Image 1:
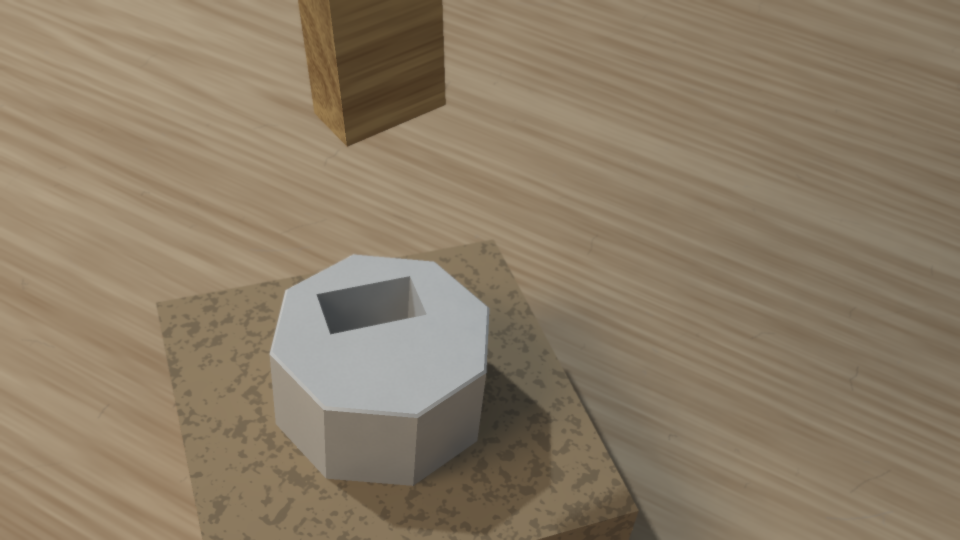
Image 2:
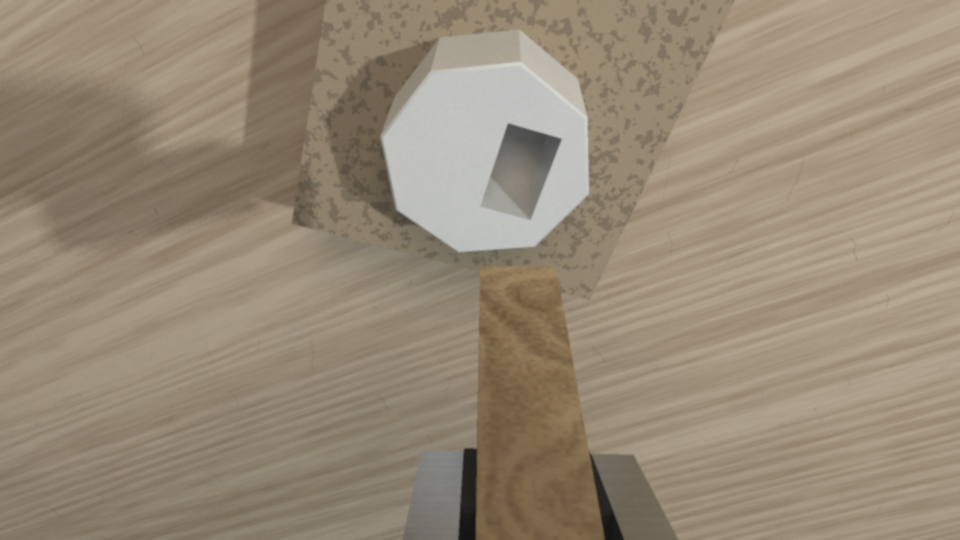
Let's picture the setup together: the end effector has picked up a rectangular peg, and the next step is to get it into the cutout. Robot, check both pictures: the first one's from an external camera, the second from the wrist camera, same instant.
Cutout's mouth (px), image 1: [371, 304]
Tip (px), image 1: [380, 110]
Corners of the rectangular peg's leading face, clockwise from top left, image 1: [317, 115], [410, 77], [443, 106], [347, 146]
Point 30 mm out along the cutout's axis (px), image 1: [372, 222]
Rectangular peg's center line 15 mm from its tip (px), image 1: [375, 55]
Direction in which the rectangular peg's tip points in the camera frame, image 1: [0.00, 0.69, 0.72]
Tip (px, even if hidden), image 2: [515, 321]
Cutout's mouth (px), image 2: [519, 173]
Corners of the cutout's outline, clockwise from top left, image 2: [507, 123], [562, 138], [530, 220], [480, 206]
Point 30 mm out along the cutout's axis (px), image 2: [521, 229]
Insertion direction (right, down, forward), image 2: [0.03, -0.57, 0.82]
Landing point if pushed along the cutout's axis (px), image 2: [512, 175]
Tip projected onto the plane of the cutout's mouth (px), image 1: [376, 307]

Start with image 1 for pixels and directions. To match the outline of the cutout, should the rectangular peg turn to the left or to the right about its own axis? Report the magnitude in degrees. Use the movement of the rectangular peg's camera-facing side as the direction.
15° left

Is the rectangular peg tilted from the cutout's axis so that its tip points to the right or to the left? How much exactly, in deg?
5° right

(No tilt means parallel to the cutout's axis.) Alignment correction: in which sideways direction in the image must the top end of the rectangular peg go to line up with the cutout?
Right

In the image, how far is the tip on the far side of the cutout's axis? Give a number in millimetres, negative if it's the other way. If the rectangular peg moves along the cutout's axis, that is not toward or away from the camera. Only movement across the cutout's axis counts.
-1.3

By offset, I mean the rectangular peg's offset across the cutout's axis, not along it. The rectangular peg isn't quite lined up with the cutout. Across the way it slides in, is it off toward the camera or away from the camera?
toward

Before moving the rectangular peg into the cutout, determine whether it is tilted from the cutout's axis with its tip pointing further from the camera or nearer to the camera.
Further

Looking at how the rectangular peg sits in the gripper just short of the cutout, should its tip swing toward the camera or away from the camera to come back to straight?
Its tip should swing 2° toward the camera.
